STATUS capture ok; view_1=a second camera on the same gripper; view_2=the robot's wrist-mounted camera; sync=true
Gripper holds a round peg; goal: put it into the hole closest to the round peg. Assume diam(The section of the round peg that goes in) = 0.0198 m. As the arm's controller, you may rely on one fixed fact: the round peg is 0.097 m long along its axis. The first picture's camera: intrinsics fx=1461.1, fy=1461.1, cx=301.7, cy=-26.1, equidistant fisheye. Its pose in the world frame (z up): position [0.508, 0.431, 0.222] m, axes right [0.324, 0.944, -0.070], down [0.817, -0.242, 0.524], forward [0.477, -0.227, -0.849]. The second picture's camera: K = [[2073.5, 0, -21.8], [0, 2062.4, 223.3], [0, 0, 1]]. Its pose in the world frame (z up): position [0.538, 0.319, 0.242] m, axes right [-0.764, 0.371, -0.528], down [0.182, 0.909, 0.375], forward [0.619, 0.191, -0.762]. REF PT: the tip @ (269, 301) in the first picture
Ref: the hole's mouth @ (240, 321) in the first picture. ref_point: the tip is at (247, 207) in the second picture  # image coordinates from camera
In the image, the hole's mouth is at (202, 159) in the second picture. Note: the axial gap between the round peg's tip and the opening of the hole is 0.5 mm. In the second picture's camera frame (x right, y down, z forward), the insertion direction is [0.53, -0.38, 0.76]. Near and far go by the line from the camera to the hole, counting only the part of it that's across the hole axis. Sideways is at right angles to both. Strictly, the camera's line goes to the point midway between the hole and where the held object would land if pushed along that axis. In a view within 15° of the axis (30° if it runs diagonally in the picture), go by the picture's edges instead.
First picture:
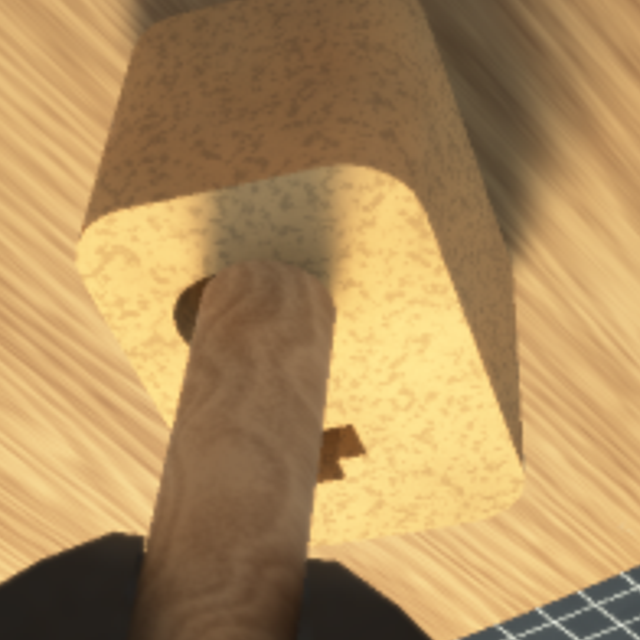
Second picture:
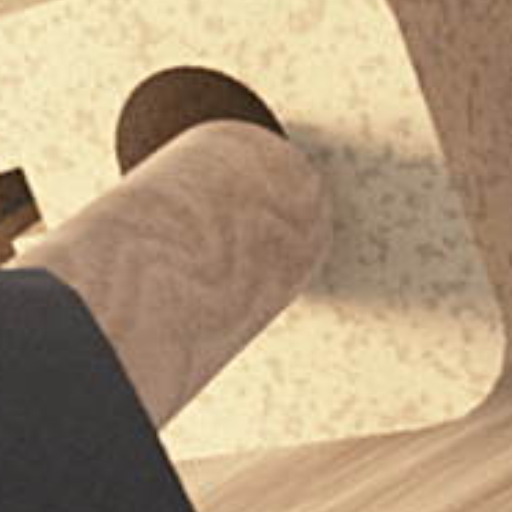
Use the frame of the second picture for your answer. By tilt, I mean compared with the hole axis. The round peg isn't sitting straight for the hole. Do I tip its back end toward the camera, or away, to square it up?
Away
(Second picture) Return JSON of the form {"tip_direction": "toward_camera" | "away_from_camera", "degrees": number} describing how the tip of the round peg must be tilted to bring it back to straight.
{"tip_direction": "toward_camera", "degrees": 2}
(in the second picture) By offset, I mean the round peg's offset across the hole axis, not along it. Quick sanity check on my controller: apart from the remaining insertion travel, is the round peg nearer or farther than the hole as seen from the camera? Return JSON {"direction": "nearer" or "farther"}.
{"direction": "nearer"}
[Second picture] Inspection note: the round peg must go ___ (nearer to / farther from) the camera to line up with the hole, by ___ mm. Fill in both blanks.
Farther from, 0.7 mm
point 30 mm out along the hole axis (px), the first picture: (217, 476)
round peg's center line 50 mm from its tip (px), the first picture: (223, 573)
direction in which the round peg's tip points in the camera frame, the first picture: [0.10, -0.50, 0.86]
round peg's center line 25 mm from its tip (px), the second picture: (136, 302)
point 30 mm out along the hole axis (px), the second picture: (54, 275)
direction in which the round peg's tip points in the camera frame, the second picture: [0.51, -0.35, 0.79]
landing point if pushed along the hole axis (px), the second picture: (249, 206)
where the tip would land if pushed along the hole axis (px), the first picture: (270, 299)
